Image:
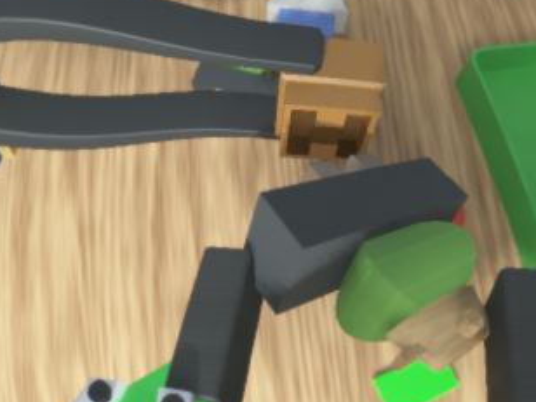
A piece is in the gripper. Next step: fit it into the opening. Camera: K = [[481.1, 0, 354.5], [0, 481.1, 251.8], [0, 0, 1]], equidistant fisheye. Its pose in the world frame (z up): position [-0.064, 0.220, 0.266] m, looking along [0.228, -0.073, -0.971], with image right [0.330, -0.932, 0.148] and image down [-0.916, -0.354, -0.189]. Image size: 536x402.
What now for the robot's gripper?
Tilt the piece's tail end 34° left and 8° away from the camera, pivoting on its tip. Twist it 17° counterclockwise, as seen from its tail end. Then guide it straight in.

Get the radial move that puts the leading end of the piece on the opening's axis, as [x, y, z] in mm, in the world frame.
[0.0, -0.1, 0.0]

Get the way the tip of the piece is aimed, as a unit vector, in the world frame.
[0.54, 0.78, -0.33]

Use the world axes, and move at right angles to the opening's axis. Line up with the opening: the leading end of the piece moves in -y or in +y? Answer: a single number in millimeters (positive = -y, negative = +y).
0.1

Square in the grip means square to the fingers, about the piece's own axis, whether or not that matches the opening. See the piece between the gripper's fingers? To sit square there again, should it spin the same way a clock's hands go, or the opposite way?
It should spin the opposite way to a clock's hands, by 26°.

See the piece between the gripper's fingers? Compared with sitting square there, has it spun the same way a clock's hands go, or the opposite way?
It has spun the same way as a clock's hands, by 26°.

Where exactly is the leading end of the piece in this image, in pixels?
[326, 186]

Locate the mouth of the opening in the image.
[326, 135]

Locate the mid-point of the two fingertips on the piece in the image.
[374, 282]

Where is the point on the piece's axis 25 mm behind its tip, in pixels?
[390, 260]

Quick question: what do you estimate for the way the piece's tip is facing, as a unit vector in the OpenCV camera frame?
[-0.59, -0.71, 0.38]

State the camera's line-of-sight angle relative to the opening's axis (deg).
54

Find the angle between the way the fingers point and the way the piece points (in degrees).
42

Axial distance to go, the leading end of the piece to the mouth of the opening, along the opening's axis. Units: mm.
15.3 mm

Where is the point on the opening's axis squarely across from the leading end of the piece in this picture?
[326, 186]

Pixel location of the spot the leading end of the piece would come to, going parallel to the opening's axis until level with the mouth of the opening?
[326, 135]
